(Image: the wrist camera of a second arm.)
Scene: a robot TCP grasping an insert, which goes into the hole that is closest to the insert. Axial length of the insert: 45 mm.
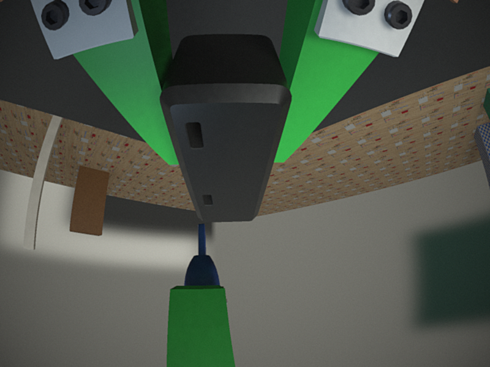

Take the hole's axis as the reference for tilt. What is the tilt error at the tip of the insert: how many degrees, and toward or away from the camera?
15.4° away from the camera
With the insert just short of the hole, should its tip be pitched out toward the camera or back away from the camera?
Out toward the camera
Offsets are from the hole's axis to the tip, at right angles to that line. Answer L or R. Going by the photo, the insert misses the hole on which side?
L
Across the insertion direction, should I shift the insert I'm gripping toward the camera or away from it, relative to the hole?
I should shift it toward the camera.
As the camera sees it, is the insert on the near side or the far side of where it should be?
the far side
